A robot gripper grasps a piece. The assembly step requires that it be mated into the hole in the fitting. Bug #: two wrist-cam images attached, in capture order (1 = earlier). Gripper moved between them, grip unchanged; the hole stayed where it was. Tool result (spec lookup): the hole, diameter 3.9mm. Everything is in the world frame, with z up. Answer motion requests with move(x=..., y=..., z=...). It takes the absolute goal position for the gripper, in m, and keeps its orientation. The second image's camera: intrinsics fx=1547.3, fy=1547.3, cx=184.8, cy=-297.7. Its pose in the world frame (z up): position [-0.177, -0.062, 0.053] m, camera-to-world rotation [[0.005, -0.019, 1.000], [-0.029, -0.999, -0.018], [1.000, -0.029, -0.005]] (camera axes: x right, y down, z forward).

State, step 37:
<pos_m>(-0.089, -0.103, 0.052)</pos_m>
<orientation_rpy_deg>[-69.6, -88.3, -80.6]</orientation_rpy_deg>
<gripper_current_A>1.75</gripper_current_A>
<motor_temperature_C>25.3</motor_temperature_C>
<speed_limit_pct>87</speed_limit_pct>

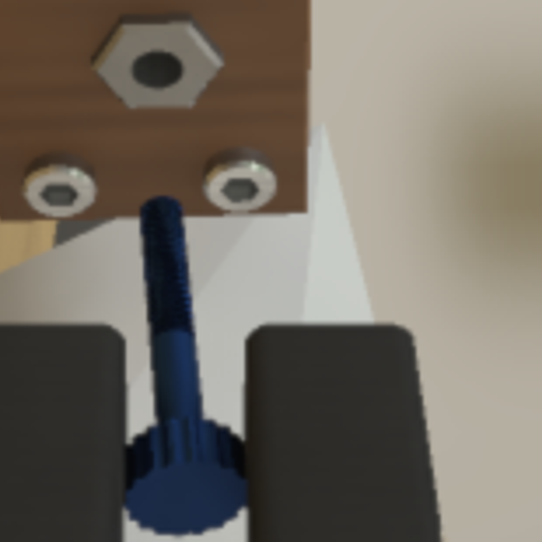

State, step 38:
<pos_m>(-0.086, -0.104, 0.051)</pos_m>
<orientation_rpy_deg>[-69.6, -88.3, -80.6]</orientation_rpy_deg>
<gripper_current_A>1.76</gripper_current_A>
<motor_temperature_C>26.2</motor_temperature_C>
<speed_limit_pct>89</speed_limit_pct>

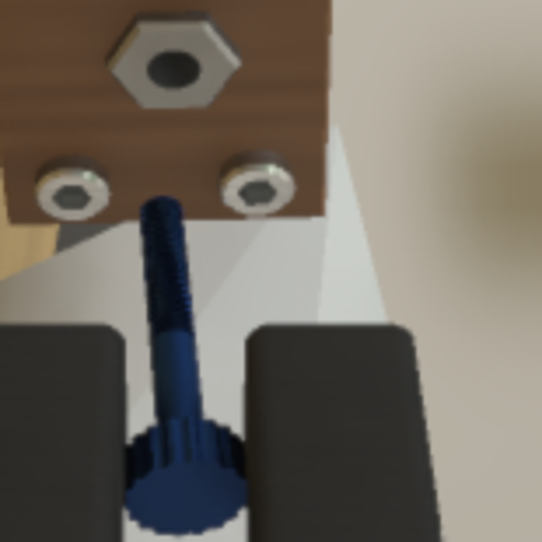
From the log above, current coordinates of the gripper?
(-0.086, -0.104, 0.051)

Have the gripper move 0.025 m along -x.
move(x=-0.111, y=-0.104, z=0.051)
